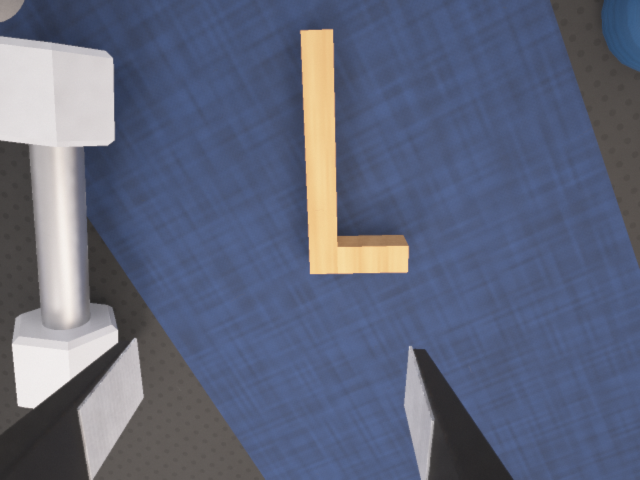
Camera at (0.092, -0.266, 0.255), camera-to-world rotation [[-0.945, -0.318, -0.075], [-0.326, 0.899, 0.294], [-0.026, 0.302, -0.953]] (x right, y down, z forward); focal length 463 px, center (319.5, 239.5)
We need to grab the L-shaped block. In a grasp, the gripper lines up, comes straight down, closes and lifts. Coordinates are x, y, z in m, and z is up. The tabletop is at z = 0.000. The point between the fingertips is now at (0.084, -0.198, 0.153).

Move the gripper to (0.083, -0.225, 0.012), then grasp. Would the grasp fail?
No

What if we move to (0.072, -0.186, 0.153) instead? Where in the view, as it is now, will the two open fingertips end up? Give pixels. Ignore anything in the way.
(175, 417) and (432, 425)

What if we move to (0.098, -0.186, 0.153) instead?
(78, 387) and (339, 395)

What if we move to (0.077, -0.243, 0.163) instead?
(203, 227) and (532, 235)
